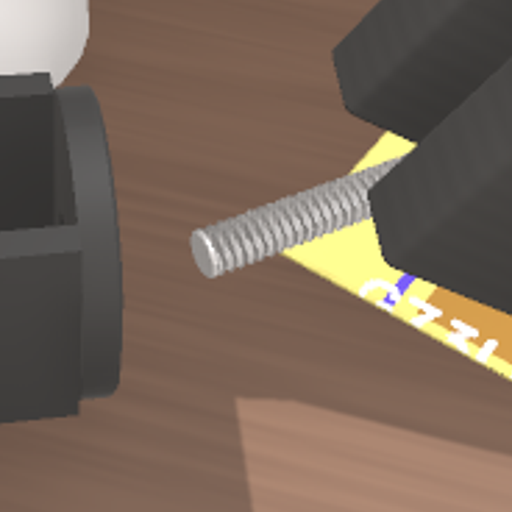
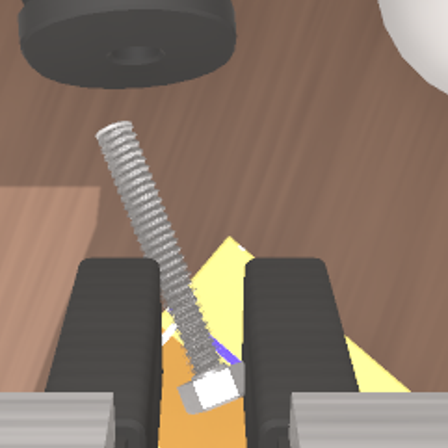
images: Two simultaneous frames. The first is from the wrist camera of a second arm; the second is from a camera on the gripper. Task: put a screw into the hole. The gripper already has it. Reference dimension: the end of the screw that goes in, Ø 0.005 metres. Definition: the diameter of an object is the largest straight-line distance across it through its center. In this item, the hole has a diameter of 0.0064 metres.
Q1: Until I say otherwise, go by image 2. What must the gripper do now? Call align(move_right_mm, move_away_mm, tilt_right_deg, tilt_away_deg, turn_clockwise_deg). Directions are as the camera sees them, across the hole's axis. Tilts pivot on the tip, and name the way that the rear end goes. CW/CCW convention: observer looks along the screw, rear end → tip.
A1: align(3.5, 0.5, -17, 2, 0)
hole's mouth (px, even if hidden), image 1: [100, 242]
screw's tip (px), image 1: [201, 255]
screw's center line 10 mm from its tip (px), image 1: [292, 221]
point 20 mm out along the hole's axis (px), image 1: [303, 222]
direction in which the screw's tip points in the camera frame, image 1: [-0.90, 0.32, -0.29]
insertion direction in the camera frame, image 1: [-0.99, 0.09, -0.11]
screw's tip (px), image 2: [113, 128]
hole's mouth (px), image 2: [136, 56]
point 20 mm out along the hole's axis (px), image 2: [147, 213]
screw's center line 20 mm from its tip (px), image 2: [171, 276]
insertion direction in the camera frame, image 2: [-0.08, -1.00, 0.02]
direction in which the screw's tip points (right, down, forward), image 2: [-0.37, -0.93, 0.04]
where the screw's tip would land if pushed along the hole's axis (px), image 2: [107, 56]
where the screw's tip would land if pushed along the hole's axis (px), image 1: [106, 264]
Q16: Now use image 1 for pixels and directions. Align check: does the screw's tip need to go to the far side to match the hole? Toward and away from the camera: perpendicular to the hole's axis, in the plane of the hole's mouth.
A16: yes
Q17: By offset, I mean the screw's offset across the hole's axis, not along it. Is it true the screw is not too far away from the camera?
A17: Yes
